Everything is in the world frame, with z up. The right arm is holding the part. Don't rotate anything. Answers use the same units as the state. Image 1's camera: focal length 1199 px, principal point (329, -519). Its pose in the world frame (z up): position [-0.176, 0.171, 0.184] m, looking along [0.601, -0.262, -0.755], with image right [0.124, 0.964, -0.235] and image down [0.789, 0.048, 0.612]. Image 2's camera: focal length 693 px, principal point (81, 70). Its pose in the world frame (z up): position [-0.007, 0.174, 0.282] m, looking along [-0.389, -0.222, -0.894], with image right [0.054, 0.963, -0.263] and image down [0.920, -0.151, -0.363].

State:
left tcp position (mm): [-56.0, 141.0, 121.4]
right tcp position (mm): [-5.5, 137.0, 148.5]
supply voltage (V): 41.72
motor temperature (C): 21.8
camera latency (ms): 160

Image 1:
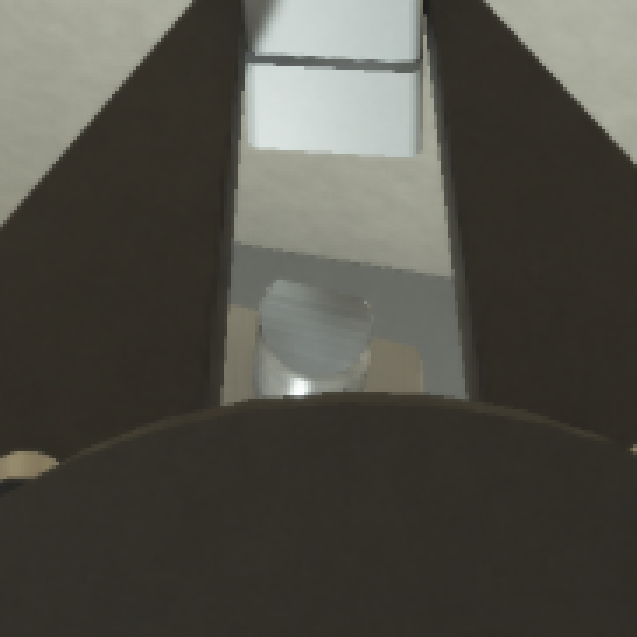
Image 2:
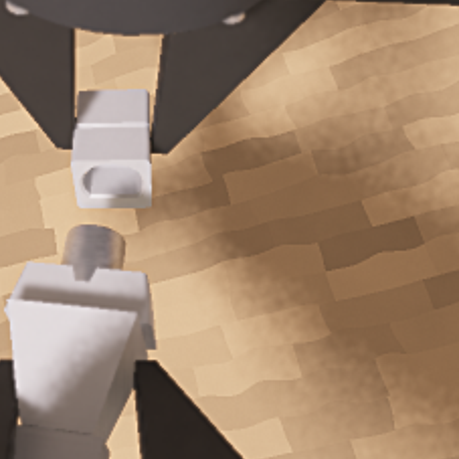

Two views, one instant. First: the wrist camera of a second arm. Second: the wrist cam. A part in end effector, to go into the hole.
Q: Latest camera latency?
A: 160 ms

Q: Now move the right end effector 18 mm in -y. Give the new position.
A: [-5.5, 119.0, 148.5]
